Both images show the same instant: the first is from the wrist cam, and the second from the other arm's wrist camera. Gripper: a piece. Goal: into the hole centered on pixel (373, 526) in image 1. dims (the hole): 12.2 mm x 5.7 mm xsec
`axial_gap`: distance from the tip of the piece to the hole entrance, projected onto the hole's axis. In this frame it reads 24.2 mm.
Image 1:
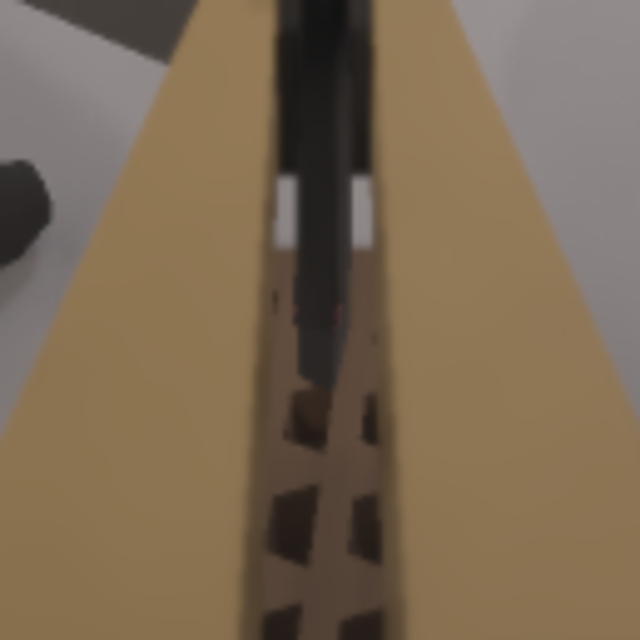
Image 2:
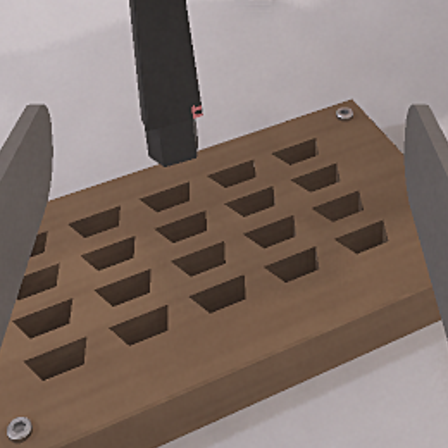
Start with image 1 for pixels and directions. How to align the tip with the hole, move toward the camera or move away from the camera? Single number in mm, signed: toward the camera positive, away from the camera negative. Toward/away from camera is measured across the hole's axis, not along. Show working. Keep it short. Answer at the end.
Image 1: tip at (323, 357), hole at (373, 526)
Image 2: tip at (177, 156), hole at (185, 228)
Let g be the gap along the axis, d the offset away from image 1's camera, and s the offset to the right in image 1
s ≈ -3.9 mm
In image 1 it looks 17.7 mm out along the axis: 0.67 g + 0.75 d + 0.01 s = 17.7
In image 2 it looks 13.7 mm out along the axis: 0.7 g - 0.34 d + 0.63 s = 13.7
Solving: g = 24.1 mm, d = 2.1 mm
=> 2.1

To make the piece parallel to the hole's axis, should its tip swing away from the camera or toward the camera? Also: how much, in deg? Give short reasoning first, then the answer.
Tip at (323, 357)
30 mm back along its center line: (323, 144)
If it were straight, that would be at (299, 142)
The difference has a component of 3.8 px toward the camera
At about 5.75 px/mm, that's 3.8 / 5.75 = 0.7 mm
Its upper end leans asin(0.7 / 30) = 1° that way, so its tip points away from the camera
=> 1 deg toward

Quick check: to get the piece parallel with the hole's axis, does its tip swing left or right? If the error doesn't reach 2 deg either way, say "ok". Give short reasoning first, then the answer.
Tip at (323, 357)
30 mm back along its center line: (323, 144)
If it were straight, that would be at (299, 142)
The difference has a component of 23.9 px right
At about 9.17 px/mm, that's 23.9 / 9.17 = 2.6 mm
Its upper end leans asin(2.6 / 30) = 5° that way, so its tip points left
=> right

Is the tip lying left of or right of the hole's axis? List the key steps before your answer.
Tip at (323, 357), hole at (373, 526)
Gap along the axis ≈ 24.2 mm
Pushed straight in, it lands at (340, 514)
Its miss has a component of 32.1 px left
Scale that way ≈ 8.31 px/mm
Offset = 32.1 / 8.31 = 3.9 mm
=> left

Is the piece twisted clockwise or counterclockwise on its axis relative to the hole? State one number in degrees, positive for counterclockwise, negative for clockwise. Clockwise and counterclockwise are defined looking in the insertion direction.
-4

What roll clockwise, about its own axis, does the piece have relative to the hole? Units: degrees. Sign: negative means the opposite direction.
4
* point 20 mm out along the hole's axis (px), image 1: (360, 396)
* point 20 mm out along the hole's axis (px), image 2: (178, 157)
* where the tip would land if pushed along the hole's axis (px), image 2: (185, 243)

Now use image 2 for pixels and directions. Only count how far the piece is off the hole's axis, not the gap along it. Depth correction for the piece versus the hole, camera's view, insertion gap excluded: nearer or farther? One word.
farther
